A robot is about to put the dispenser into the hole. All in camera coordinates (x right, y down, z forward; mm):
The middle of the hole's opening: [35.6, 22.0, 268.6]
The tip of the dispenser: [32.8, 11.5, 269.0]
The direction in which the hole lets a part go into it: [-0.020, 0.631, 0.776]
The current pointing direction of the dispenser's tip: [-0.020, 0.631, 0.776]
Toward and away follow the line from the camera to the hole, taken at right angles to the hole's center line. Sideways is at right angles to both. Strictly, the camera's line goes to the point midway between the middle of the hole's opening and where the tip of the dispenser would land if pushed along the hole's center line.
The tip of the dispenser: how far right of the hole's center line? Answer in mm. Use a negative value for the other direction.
-4.8

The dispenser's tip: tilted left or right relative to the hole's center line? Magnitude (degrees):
0°

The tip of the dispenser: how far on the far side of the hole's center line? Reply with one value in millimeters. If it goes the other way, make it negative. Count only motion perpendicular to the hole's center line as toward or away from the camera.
+7.4
